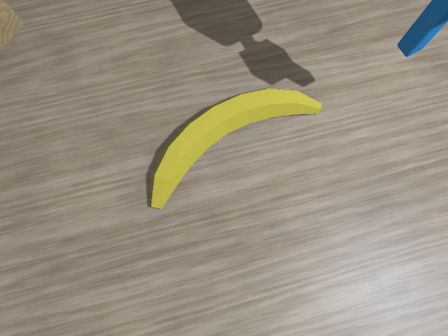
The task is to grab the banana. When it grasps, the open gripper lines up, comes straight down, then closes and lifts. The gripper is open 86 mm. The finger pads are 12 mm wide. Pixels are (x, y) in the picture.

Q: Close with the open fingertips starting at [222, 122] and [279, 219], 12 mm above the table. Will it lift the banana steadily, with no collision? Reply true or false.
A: false
